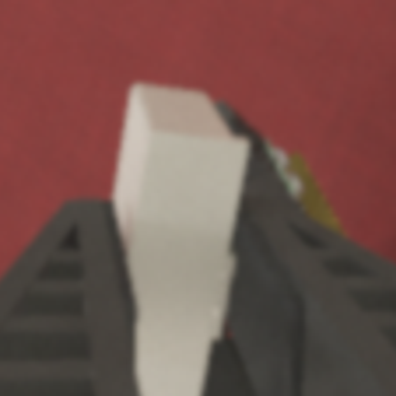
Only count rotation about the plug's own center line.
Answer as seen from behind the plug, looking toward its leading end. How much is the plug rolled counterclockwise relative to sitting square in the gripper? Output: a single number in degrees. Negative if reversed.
-8.6
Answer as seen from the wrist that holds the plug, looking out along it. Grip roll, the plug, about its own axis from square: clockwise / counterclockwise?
clockwise
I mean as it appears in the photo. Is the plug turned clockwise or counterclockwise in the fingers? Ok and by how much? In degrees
8.6° clockwise
